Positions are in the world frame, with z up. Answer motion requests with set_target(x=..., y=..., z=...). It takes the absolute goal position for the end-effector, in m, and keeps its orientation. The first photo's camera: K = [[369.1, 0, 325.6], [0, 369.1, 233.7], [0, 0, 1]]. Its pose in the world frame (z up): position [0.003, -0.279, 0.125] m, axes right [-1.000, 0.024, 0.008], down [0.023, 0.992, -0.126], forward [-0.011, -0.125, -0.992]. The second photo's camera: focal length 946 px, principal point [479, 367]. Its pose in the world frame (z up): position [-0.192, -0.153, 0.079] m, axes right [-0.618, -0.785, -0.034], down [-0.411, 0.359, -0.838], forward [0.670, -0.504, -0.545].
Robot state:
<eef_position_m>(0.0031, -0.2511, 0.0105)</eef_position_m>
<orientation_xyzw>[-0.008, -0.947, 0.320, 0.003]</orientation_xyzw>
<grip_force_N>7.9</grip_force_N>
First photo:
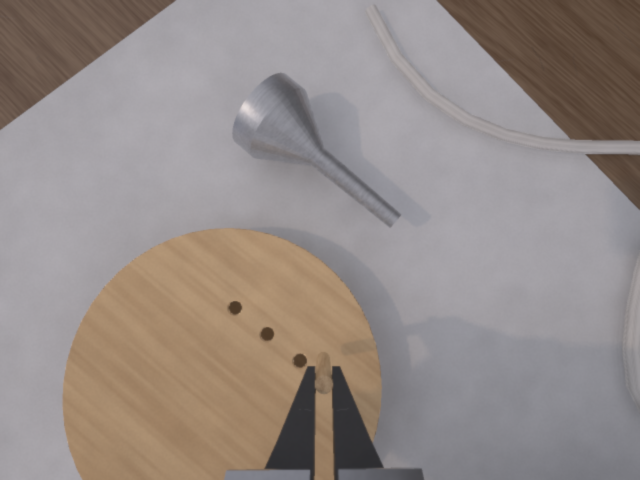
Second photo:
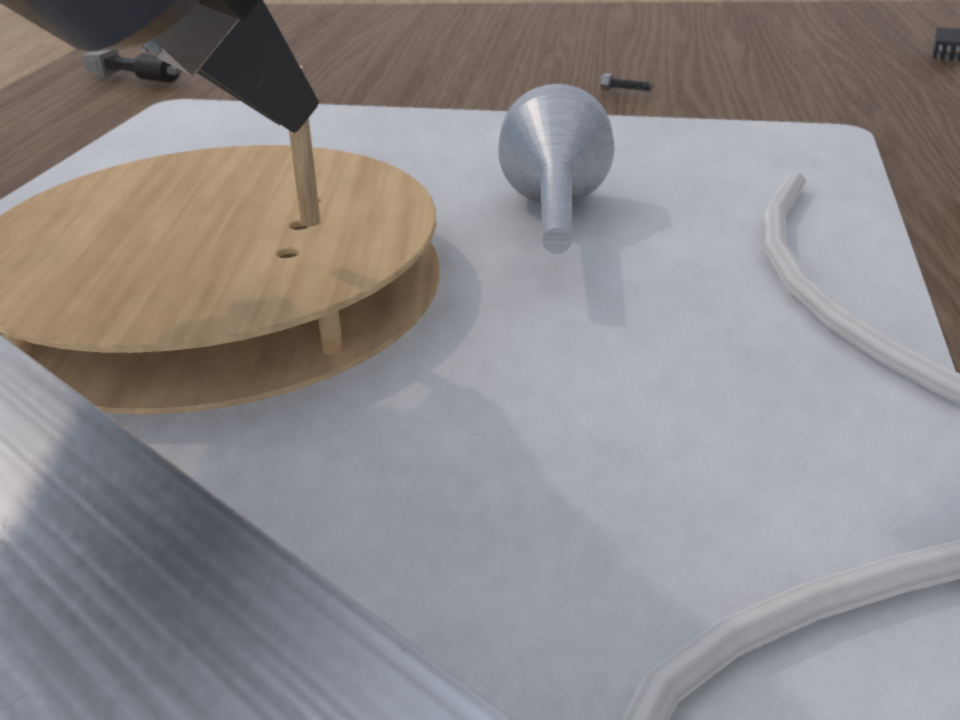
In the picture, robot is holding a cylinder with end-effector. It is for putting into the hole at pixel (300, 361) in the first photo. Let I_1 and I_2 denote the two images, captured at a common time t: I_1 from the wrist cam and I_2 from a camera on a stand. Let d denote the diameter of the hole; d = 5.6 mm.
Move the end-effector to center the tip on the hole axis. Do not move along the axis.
set_target(x=0.0124, y=-0.2482, z=0.0105)
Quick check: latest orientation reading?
[-0.008, -0.947, 0.320, 0.003]
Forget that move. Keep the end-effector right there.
set_target(x=0.0031, y=-0.2511, z=0.0105)
